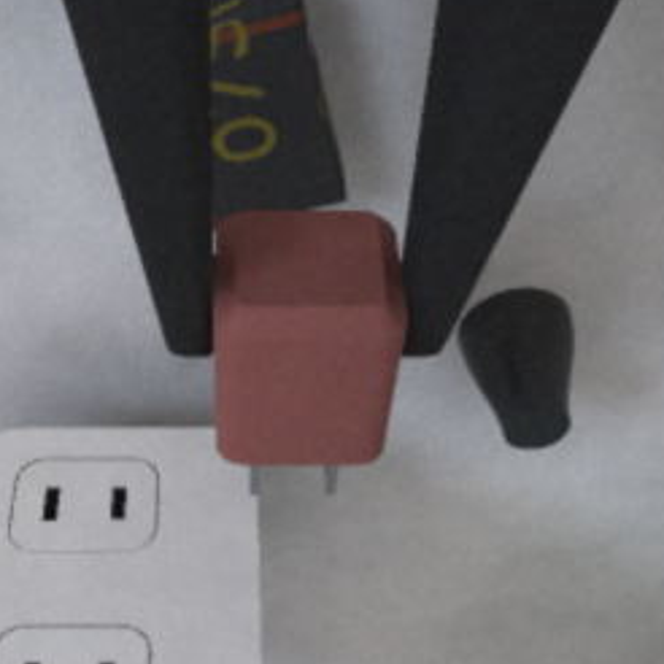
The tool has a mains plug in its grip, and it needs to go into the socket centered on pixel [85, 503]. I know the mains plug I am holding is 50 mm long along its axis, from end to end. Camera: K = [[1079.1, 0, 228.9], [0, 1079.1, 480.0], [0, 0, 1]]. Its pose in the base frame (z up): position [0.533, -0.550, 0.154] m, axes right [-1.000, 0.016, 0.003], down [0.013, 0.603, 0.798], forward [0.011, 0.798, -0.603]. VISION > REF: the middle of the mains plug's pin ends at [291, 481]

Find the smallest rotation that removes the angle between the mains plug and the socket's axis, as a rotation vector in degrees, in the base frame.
[1, 0, 0]
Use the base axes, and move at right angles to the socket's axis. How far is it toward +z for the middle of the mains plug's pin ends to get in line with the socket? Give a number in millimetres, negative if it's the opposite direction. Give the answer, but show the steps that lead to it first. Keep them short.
Move to the right ≈ -36.9 mm, along [-1.00, 0.02, -0.07]
Move away from the viewer ≈ 12.7 mm, along [0.07, 0.00, -1.00]
z: -36.9 × -0.07 + 12.7 × -1.0 = -10.1 mm
So: -10.1
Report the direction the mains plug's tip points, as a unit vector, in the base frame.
[0.02, 1.00, -0.01]
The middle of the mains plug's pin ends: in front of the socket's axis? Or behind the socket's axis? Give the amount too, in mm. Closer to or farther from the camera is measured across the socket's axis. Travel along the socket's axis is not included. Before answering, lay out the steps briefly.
Tip at [291, 481], socket at [85, 503]
Gap along the axis ≈ 20.0 mm
Pushed straight in, it lands at [286, 547]
Its miss has a component of 56.0 px toward the viewer
Scale that way ≈ 4.42 px/mm
Offset = 56.0 / 4.42 = 12.7 mm
So: In front, 12.7 mm
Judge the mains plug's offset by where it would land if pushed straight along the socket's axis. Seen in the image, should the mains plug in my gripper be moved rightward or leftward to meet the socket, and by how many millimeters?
Leftward, 36.9 mm
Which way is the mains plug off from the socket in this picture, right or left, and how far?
Right, 36.9 mm
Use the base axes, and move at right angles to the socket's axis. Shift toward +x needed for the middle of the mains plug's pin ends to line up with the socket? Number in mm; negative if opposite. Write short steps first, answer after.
Move to the right ≈ -36.9 mm, along [-1.00, 0.02, -0.07]
Move away from the viewer ≈ 12.7 mm, along [0.07, 0.00, -1.00]
x: -36.9 × -1.0 + 12.7 × 0.07 = 37.8 mm
So: +37.8
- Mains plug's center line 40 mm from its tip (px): [304, 311]
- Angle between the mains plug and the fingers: 0 degrees
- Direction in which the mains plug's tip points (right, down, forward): [0.00, 0.59, 0.81]
